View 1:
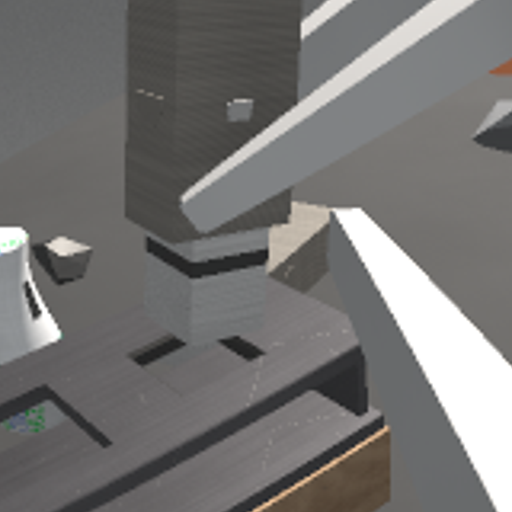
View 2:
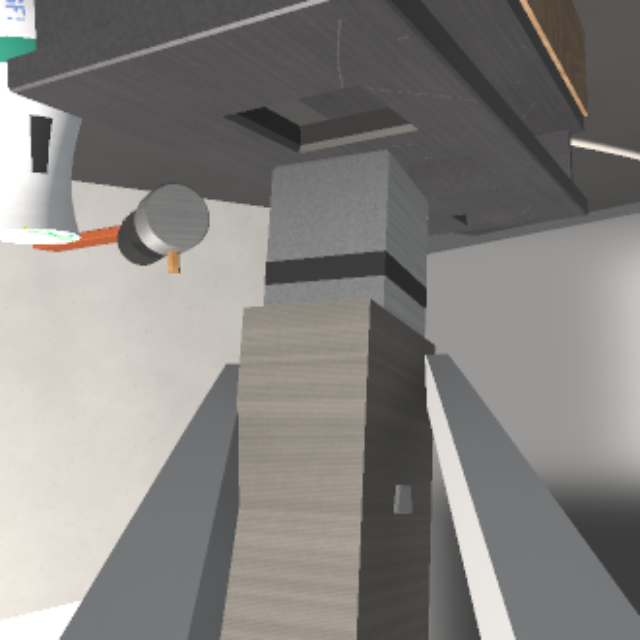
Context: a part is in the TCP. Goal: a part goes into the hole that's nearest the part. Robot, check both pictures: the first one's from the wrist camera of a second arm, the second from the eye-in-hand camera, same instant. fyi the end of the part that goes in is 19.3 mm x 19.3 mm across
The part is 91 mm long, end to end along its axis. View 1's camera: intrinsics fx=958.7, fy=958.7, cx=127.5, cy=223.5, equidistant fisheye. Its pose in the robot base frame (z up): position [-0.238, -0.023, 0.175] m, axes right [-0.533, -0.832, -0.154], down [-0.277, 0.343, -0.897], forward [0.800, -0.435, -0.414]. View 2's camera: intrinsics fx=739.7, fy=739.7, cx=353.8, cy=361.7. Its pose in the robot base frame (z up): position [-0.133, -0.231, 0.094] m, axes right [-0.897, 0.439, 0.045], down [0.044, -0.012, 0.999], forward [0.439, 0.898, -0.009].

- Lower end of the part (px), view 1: (202, 322)
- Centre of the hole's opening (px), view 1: (194, 354)
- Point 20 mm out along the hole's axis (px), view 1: (183, 279)
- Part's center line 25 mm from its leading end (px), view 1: (207, 216)
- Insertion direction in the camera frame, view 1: [0.15, 0.90, 0.41]
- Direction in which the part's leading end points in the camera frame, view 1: [-0.01, 0.95, 0.32]
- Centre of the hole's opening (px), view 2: (325, 123)
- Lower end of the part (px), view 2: (354, 182)
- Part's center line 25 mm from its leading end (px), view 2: (347, 332)
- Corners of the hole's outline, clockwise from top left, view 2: (231, 117), (355, 88), (411, 129), (301, 150)
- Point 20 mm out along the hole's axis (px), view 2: (330, 243)
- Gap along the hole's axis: 10.6 mm
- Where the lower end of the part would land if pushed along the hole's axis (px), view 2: (351, 117)
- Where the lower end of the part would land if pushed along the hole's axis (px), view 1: (208, 362)
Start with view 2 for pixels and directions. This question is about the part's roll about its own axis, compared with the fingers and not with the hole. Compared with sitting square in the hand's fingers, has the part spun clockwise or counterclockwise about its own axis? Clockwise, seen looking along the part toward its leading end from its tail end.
Counterclockwise
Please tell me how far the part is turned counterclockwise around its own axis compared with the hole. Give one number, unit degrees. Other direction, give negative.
-3.3
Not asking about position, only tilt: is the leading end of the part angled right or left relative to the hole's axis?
Right
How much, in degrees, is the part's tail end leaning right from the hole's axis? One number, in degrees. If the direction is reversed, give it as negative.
-5.0
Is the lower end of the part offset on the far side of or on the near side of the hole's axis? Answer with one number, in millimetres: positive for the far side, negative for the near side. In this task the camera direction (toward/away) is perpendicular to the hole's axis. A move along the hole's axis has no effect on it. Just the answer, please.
-2.4
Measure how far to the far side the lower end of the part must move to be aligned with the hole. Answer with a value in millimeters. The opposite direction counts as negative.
2.4
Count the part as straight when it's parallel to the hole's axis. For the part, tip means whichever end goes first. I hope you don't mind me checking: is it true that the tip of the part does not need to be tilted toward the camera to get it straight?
No
